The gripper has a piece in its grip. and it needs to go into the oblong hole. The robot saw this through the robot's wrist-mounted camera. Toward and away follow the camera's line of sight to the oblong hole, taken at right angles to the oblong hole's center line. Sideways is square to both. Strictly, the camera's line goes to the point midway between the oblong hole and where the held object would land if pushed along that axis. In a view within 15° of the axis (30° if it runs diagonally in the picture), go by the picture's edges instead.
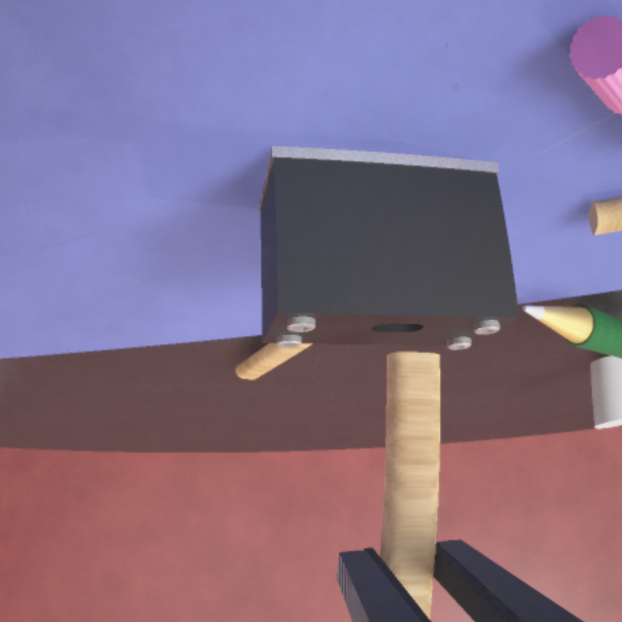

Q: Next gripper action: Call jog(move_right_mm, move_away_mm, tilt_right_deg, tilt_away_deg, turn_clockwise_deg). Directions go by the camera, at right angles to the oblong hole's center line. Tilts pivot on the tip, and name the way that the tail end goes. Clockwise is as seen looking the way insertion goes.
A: jog(-3.0, 4.0, 3, 0, -2)
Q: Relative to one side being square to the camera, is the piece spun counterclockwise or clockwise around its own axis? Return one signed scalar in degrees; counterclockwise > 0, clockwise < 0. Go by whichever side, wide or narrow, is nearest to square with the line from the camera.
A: -22
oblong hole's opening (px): [397, 328]
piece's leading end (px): [413, 355]
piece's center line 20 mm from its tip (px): [412, 453]
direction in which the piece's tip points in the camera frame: [0.08, -0.95, 0.30]
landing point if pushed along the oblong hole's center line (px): [411, 322]
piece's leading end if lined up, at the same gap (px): [399, 360]
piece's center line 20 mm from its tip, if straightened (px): [417, 453]
